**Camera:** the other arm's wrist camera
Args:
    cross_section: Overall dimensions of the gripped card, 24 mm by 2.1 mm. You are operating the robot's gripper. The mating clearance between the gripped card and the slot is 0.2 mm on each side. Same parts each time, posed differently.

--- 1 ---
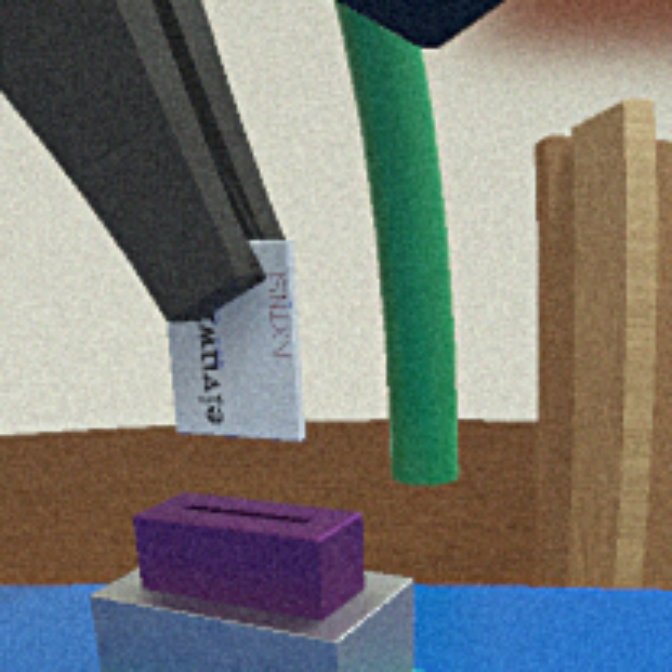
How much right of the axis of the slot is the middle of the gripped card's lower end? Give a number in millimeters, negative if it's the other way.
0.0
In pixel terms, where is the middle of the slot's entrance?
(245, 513)
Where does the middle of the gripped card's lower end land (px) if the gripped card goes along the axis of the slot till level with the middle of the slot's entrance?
(245, 513)

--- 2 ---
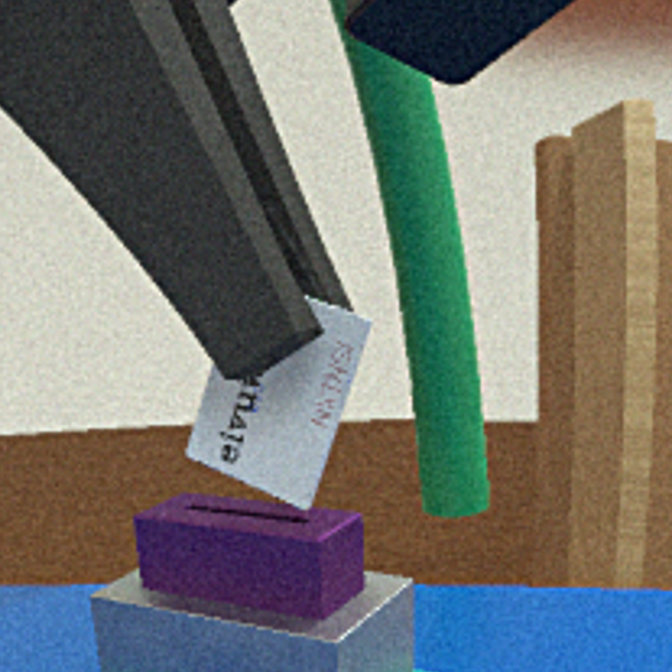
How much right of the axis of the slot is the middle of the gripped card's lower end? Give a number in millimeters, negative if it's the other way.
0.5
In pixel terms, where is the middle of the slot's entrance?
(245, 513)
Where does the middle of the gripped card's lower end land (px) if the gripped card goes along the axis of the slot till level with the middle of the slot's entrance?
(248, 518)

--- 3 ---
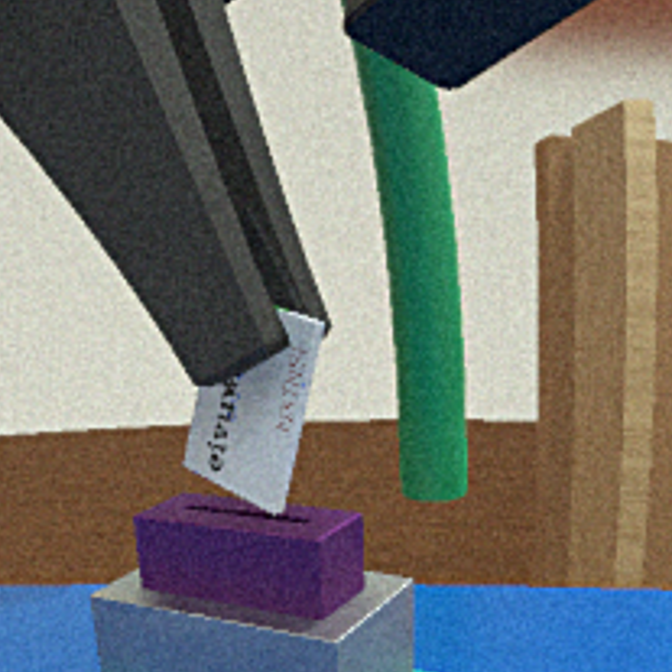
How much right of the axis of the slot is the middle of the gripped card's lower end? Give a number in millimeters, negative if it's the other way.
-2.1
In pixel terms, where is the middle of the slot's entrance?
(245, 513)
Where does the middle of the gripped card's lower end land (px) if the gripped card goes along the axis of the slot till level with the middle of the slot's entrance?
(232, 511)

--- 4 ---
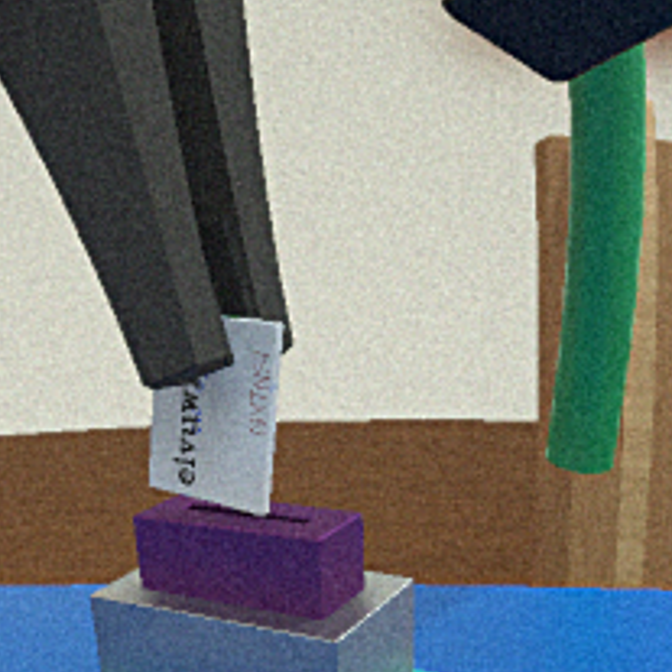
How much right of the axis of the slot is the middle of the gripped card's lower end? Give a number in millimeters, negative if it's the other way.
-6.3
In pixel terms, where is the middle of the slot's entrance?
(245, 513)
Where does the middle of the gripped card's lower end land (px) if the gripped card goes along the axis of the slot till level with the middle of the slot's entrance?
(207, 509)

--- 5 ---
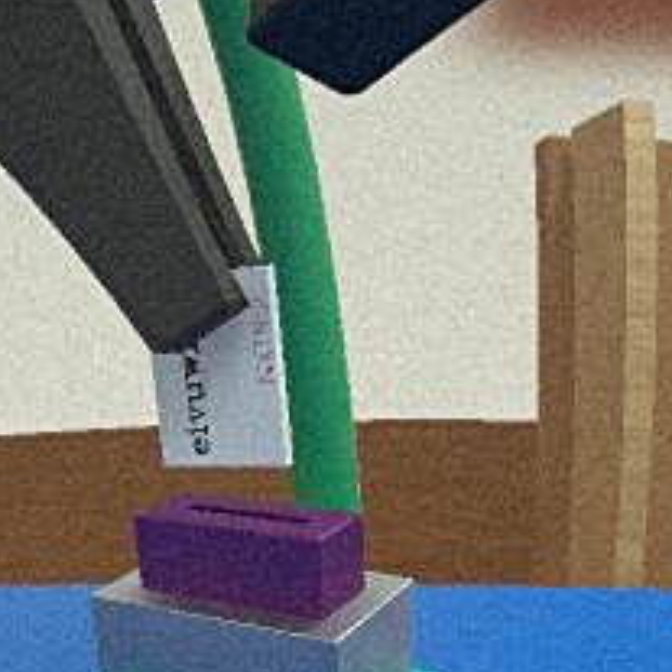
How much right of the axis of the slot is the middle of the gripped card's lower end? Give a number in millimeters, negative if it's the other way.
-2.4
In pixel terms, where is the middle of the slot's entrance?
(245, 513)
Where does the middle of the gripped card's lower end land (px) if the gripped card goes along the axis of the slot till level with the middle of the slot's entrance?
(230, 516)

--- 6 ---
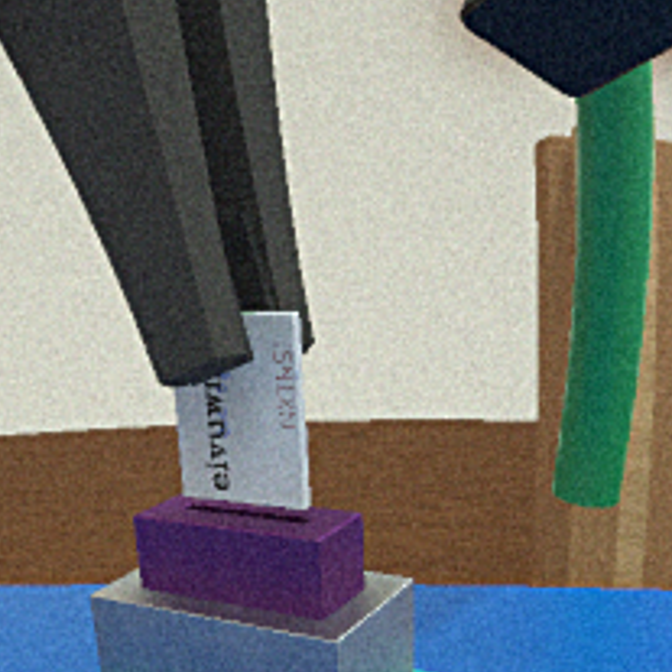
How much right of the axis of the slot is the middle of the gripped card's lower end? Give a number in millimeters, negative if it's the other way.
0.2
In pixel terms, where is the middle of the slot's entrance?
(245, 513)
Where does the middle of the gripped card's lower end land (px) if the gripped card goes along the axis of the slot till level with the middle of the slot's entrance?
(246, 513)

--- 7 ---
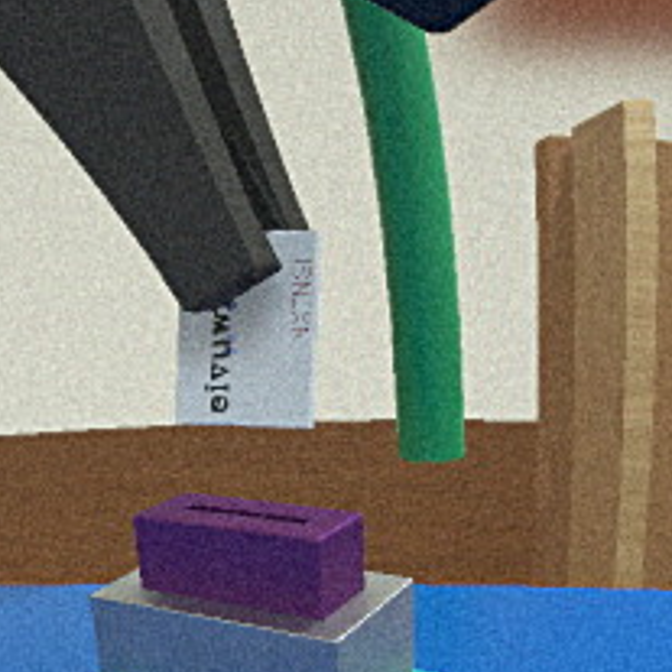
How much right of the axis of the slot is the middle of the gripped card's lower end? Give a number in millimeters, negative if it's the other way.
0.7
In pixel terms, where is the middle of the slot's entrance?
(245, 513)
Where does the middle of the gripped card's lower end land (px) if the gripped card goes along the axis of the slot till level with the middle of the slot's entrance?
(249, 515)

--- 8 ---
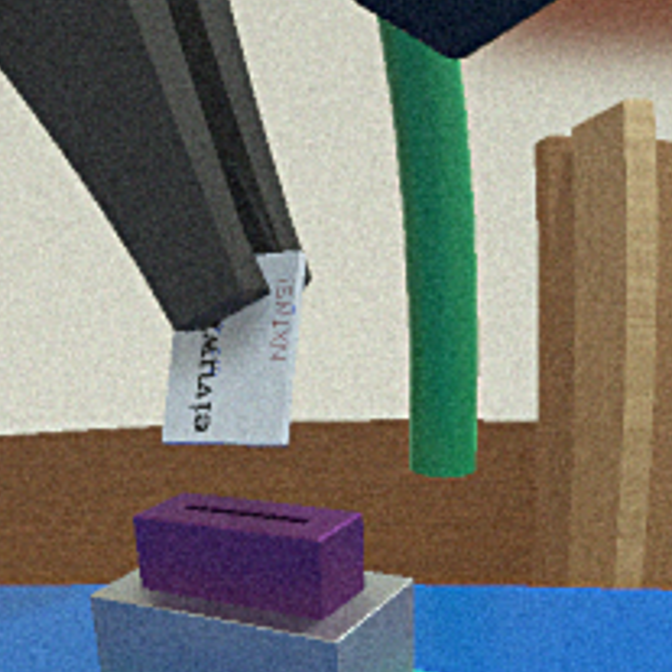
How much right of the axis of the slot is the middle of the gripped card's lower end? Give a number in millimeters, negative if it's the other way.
-2.9
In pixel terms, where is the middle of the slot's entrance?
(245, 513)
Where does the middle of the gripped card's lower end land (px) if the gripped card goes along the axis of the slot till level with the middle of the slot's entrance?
(228, 517)
